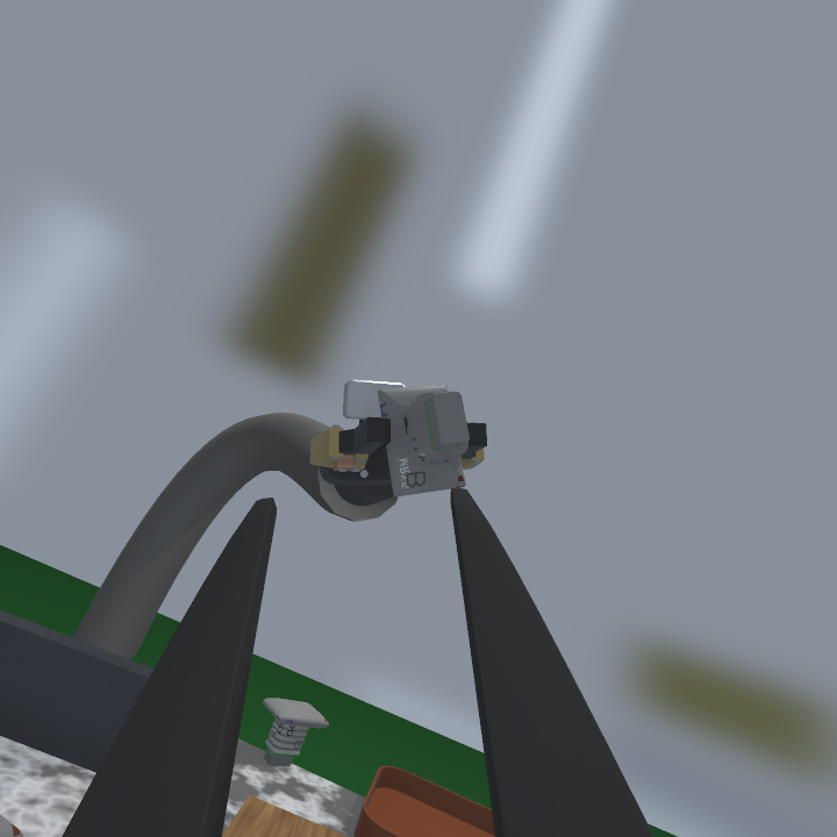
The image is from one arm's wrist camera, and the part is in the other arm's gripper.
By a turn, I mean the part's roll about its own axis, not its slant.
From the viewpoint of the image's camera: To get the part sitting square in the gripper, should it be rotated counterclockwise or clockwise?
Clockwise

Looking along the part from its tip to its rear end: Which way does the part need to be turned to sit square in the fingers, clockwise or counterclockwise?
Clockwise

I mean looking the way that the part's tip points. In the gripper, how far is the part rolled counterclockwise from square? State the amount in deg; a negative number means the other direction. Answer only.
-9

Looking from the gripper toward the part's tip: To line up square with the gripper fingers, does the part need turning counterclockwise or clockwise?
Counterclockwise
